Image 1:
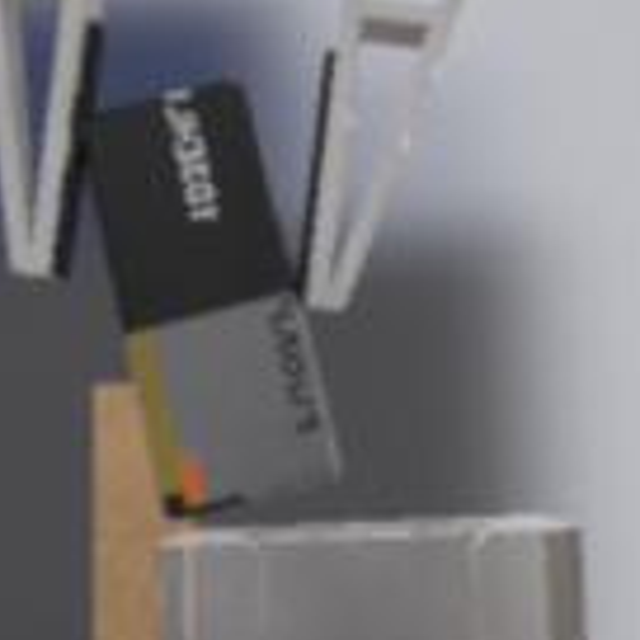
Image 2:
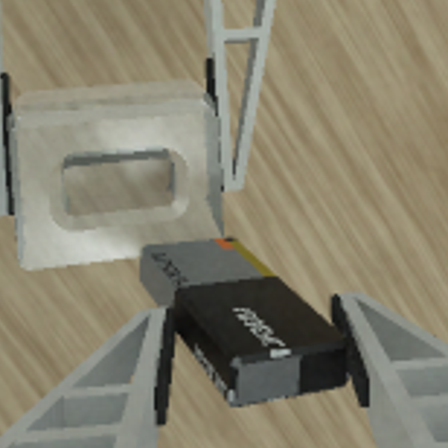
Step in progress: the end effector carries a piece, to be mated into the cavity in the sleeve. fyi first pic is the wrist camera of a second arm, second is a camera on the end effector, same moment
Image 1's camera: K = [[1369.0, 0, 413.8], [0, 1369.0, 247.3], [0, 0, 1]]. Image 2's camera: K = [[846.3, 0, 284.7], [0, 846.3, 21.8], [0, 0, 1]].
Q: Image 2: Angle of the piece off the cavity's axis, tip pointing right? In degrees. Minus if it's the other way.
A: -11.2
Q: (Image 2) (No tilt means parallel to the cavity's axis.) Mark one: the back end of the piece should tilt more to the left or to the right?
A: left
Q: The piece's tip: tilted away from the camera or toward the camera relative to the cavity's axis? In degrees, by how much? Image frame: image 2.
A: toward, 5.2 deg
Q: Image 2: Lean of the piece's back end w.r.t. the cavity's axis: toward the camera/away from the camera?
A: away
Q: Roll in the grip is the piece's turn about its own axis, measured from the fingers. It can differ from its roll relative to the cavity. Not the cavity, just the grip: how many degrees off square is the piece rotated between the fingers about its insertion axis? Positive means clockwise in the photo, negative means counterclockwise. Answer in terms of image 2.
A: 7.1°
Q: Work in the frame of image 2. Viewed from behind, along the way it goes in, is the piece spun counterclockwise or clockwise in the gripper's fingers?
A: clockwise
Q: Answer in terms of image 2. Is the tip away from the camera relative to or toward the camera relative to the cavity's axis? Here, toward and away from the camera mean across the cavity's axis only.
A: away
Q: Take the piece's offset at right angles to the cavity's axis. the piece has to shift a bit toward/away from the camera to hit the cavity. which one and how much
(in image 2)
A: toward, 14.1 mm
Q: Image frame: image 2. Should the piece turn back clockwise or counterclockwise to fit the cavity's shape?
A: counterclockwise
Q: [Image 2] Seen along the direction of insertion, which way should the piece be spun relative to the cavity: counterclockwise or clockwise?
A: It should be spun counterclockwise.
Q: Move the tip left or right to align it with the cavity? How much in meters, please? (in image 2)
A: left, 0.0078 m
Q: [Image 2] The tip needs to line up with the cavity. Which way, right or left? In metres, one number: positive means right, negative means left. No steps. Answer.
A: -0.0078
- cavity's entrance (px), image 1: (367, 529)
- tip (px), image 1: (255, 499)
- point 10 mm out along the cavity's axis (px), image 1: (363, 415)
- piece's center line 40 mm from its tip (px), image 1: (166, 113)
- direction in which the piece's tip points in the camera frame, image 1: [0.25, 0.95, -0.18]
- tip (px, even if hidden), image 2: (187, 258)
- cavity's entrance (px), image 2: (120, 189)
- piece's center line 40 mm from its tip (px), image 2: (290, 371)
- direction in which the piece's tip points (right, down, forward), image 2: [-0.43, -0.11, 0.90]
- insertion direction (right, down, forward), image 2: [-0.23, -0.08, 0.97]
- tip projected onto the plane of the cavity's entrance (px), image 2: (186, 253)
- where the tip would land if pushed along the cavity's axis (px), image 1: (256, 527)
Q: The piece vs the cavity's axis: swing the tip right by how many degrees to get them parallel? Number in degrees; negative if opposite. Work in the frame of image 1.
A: -11.9
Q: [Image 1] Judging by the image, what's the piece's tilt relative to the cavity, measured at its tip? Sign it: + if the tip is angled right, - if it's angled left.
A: 11.9°
